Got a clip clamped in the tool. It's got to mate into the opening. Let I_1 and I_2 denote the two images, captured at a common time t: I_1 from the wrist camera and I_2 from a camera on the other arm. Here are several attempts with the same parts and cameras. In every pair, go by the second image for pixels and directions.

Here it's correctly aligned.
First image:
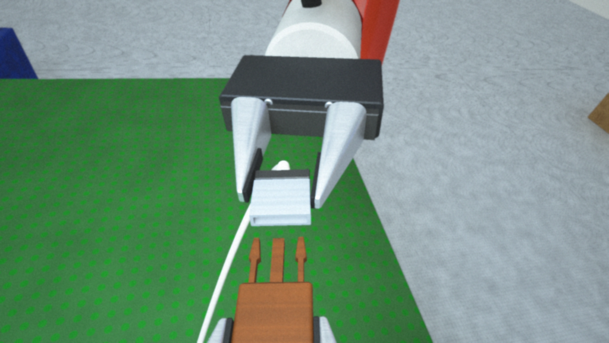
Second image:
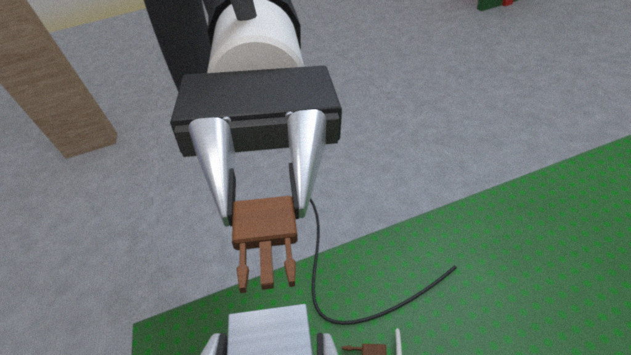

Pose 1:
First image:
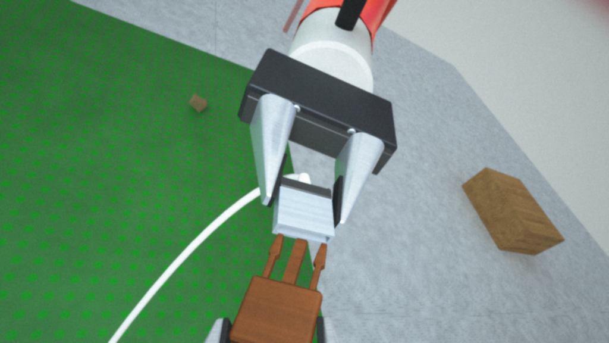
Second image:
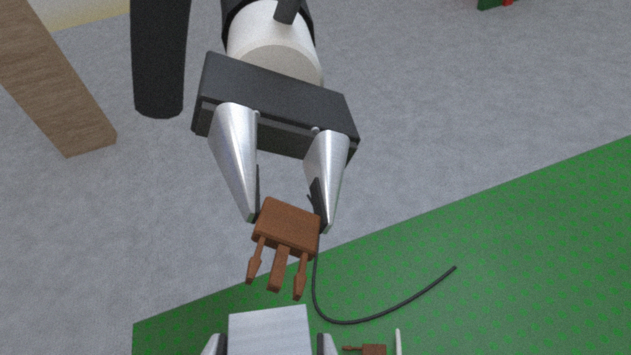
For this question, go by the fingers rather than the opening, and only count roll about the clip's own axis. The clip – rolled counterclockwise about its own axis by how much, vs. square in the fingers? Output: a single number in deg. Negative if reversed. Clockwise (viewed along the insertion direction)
0
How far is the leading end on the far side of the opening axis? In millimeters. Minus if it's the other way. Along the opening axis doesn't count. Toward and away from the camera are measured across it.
-4.5
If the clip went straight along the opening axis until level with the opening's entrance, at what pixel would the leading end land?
[274, 307]
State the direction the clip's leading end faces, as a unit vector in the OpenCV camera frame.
[-0.10, 0.59, -0.80]
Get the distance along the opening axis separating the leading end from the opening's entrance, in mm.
6.4 mm

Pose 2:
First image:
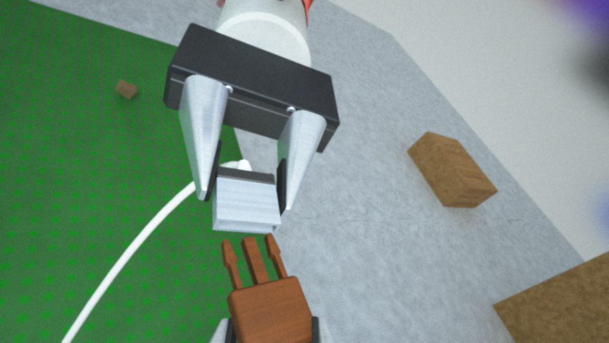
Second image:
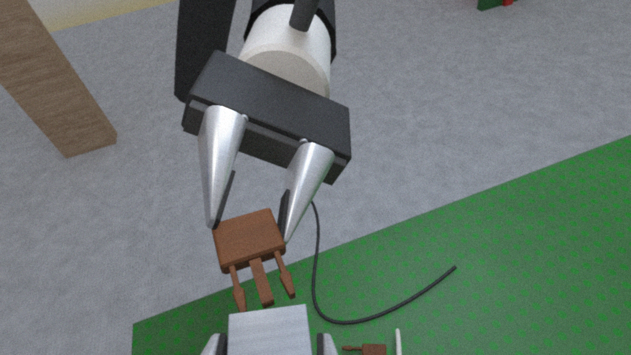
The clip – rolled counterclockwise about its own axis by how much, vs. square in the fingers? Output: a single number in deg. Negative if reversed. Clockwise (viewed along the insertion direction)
-27
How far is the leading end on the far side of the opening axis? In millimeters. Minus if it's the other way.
1.9
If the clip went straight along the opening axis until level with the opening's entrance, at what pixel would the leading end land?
[269, 316]
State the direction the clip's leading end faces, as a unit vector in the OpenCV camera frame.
[0.37, 0.65, -0.67]
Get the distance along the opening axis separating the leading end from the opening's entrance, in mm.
4.2 mm

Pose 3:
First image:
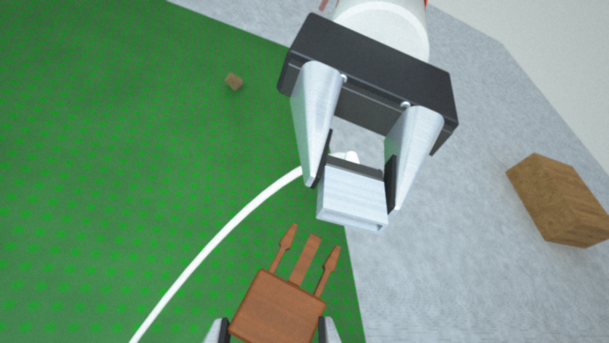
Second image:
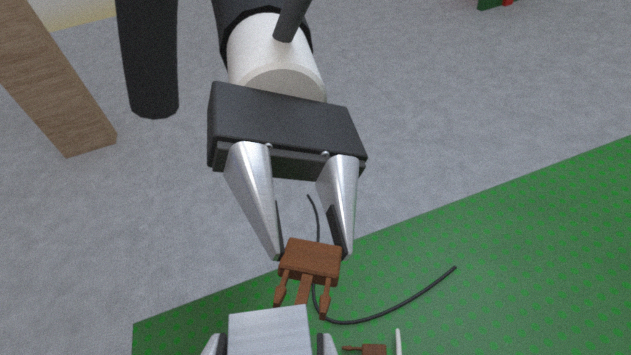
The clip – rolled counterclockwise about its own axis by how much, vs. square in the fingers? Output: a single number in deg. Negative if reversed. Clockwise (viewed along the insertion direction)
-9
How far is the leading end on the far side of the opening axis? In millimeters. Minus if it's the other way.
9.3
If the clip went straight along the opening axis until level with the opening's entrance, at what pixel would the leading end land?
[300, 321]
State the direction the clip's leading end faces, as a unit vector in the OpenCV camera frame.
[-0.14, 0.40, -0.91]
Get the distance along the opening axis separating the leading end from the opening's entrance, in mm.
3.8 mm

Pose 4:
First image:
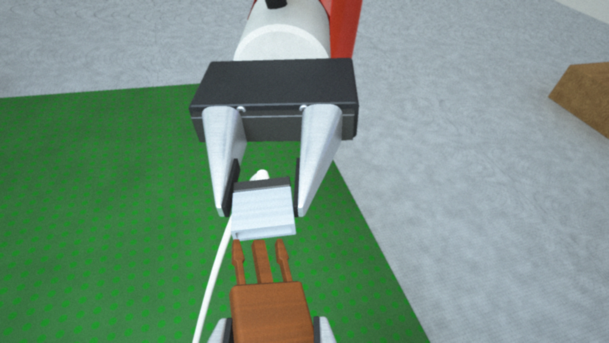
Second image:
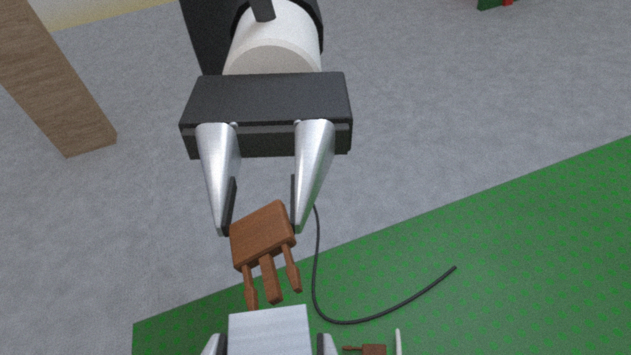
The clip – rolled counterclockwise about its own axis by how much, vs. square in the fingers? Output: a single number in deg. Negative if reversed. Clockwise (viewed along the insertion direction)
-23
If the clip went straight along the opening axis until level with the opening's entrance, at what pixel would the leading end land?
[276, 313]
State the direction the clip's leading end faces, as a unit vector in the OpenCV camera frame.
[0.29, 0.66, -0.70]
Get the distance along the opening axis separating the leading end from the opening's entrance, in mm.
4.0 mm
